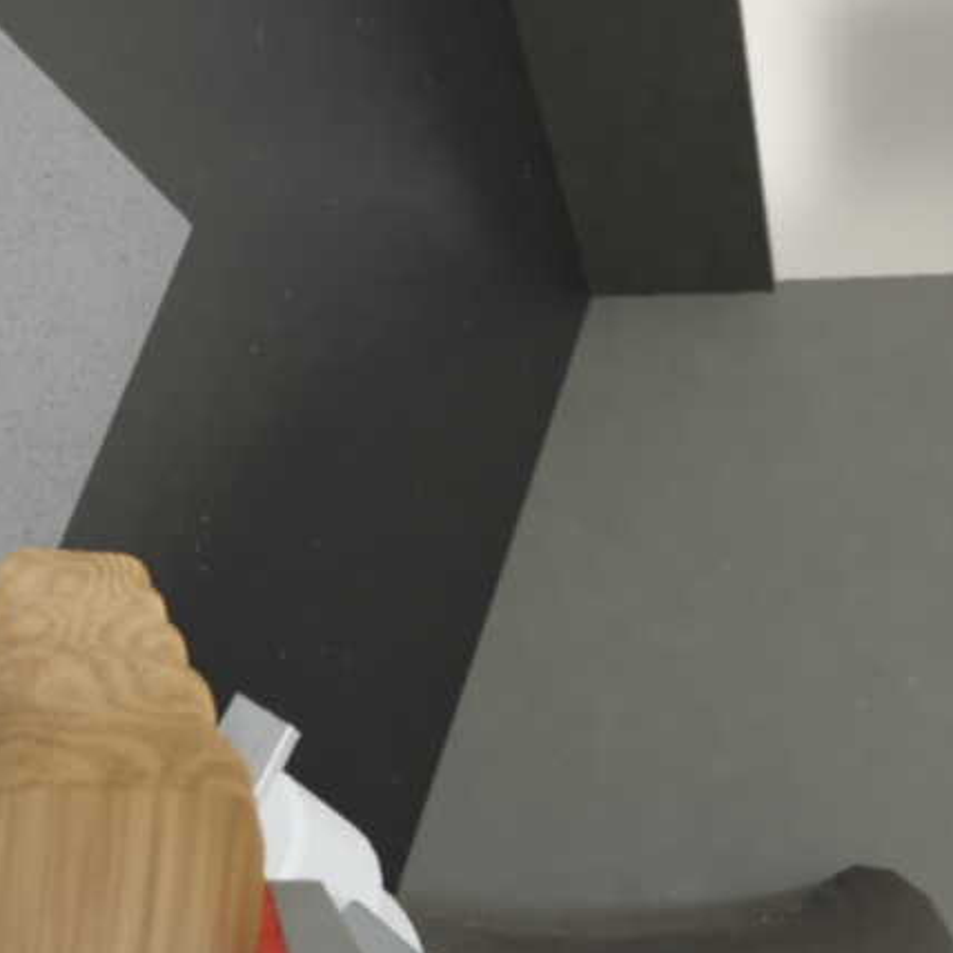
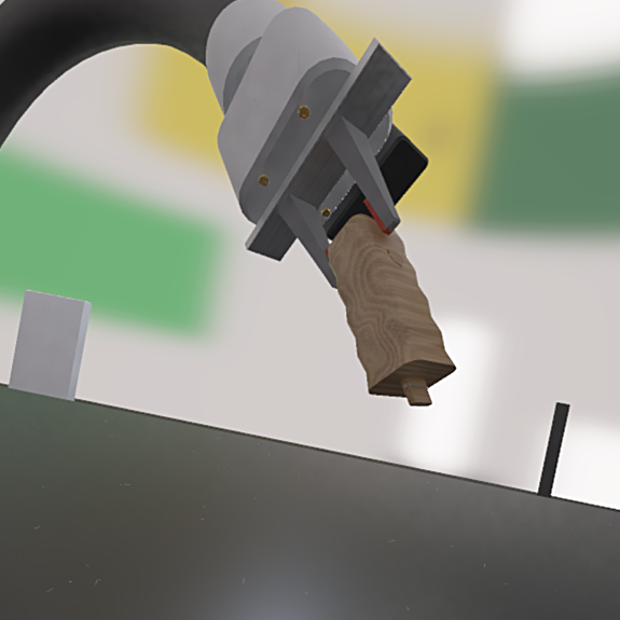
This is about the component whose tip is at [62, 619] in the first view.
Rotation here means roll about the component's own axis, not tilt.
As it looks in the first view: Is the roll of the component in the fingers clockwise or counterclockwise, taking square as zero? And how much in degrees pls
clockwise, 4 degrees
